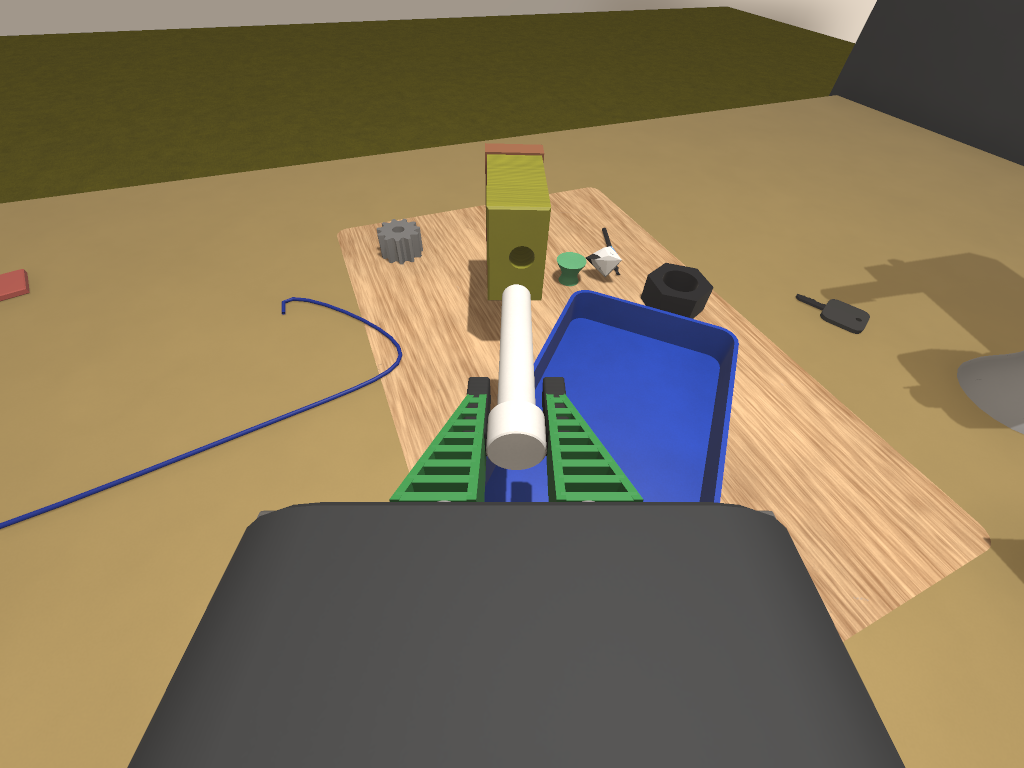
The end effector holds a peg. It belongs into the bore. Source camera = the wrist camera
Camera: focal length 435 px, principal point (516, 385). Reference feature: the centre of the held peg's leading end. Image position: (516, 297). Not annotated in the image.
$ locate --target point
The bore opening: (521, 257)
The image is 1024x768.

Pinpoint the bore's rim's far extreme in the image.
(522, 268)

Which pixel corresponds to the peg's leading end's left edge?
(502, 298)

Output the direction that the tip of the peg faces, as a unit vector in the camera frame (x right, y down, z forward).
[0.00, -0.68, 0.74]

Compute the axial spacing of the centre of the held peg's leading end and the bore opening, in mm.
35

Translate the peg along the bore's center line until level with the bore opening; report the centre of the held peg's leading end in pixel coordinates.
(513, 255)

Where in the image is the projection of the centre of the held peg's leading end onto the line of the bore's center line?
(525, 299)

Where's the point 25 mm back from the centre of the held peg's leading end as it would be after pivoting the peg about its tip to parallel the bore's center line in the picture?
(518, 333)

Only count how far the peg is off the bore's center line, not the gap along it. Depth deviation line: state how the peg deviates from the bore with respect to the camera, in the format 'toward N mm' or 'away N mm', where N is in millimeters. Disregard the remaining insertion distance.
toward 2 mm

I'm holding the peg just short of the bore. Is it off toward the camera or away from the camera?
It's off toward the camera.

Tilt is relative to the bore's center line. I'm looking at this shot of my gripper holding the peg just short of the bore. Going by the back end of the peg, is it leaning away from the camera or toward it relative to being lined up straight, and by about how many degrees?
Toward the camera, 7°

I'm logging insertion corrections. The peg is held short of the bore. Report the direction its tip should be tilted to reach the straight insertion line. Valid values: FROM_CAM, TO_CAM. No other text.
TO_CAM

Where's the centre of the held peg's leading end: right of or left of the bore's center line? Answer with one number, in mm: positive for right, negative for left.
-4

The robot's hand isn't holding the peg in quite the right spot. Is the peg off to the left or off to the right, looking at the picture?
It's off to the left.

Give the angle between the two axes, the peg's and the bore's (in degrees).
7
